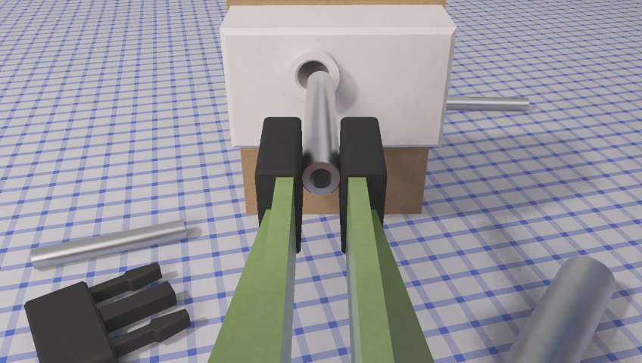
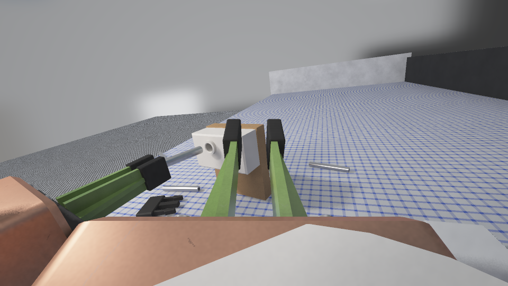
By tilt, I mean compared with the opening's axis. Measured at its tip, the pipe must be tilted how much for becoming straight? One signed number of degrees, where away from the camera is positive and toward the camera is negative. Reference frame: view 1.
-4°
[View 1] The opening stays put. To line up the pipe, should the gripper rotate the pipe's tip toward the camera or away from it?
Rotate the tip 4° toward the camera.
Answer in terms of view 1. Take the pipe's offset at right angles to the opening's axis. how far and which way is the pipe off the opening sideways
2.1 mm right
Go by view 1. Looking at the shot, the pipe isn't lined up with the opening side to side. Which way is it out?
Right
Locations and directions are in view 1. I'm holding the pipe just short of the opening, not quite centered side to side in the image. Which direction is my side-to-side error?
Rightward.
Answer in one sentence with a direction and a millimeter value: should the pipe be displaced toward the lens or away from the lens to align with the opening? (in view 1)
It should be displaced 3.3 mm away from the lens.
